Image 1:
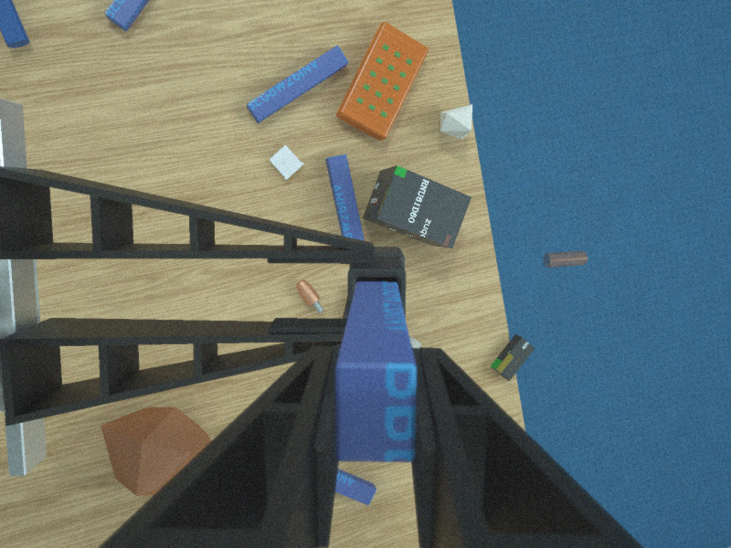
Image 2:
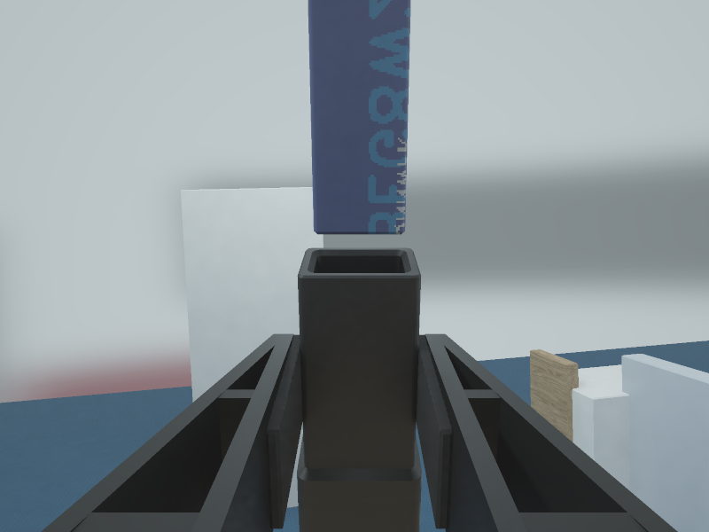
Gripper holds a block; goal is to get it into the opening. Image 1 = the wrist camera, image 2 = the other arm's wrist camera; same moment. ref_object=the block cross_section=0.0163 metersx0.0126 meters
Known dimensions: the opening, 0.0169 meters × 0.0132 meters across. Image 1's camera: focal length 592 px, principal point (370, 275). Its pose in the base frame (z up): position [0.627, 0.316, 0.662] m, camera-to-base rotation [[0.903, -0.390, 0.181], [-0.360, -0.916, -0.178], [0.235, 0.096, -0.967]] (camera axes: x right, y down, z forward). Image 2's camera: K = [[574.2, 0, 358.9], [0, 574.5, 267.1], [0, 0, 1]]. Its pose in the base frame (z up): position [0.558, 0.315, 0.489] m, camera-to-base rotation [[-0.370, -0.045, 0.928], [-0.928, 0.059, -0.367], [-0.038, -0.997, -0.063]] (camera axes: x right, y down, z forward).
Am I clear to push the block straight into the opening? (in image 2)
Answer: Yes. It's lined up and straight, so guide it straight in.
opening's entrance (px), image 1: (376, 304)
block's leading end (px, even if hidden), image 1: (376, 307)
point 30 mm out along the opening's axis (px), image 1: (376, 324)
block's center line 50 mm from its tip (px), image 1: (376, 350)
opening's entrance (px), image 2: (359, 260)
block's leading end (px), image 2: (359, 227)
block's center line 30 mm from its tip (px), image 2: (359, 55)
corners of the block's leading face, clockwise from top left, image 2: (321, 220), (397, 220), (401, 234), (317, 234)
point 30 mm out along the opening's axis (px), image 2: (359, 96)
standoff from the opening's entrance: 6.6 mm
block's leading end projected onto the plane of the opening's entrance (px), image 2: (359, 260)
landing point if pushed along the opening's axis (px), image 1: (376, 304)
